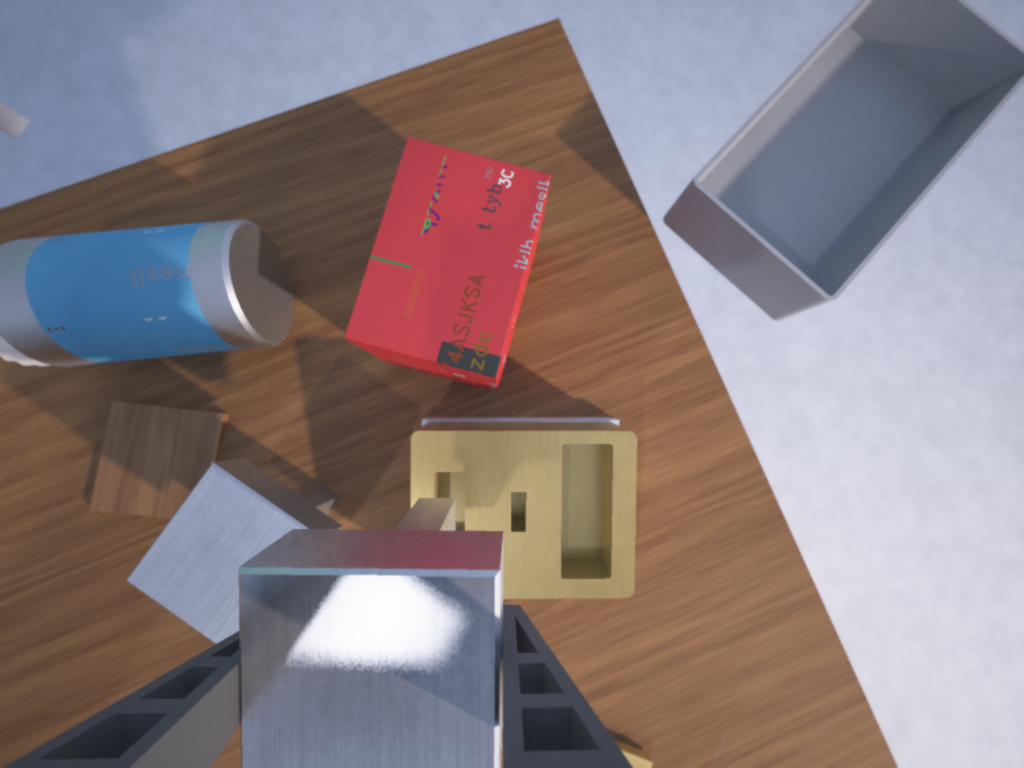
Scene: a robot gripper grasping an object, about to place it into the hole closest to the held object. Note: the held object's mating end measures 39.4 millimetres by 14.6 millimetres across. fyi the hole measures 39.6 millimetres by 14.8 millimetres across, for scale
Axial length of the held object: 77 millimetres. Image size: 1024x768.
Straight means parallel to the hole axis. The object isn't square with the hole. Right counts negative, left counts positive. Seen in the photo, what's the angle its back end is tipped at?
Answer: 2°
